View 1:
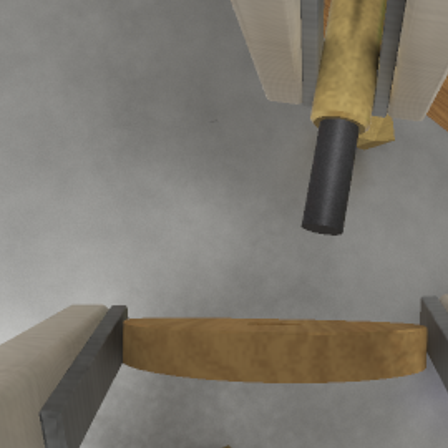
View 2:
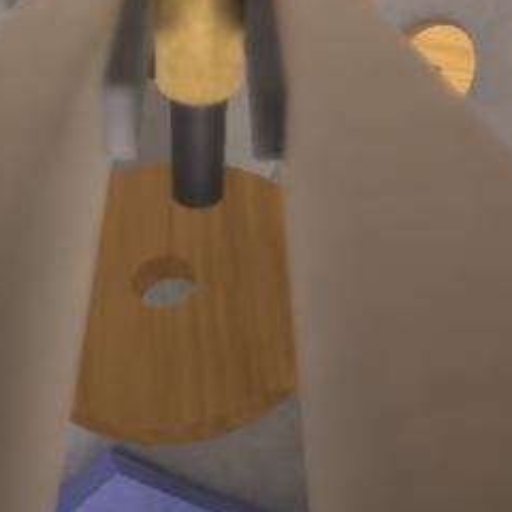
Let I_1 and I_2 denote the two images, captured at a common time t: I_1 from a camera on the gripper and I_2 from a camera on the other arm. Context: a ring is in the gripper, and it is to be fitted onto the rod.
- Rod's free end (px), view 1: [322, 229]
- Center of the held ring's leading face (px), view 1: [275, 324]
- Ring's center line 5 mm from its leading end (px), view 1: [274, 360]
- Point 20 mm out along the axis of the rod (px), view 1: [297, 368]
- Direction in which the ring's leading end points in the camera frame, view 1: [0.02, -0.99, 0.16]
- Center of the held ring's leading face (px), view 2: [164, 280]
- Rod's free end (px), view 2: [197, 191]
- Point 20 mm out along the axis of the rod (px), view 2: [196, 299]
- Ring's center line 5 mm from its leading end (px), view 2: [170, 301]
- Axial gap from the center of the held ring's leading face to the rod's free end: 14.5 mm
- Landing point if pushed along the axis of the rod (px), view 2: [162, 199]
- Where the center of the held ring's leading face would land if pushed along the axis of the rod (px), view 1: [293, 222]
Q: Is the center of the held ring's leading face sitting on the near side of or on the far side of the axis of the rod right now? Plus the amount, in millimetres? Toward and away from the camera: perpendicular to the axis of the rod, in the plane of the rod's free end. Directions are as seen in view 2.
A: Near side, 1.4 mm
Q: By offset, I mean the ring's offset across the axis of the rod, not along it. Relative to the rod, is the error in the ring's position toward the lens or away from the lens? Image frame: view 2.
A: Toward the lens
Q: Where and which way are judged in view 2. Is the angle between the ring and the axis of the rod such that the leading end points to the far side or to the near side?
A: Near side
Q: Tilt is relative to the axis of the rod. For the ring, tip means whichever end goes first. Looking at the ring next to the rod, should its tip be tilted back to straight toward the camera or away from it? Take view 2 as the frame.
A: Its tip should be tilted back away from the camera.
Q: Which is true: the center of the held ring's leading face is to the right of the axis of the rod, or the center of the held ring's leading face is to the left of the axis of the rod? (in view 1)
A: Left
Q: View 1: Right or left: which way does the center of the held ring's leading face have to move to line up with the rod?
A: Right
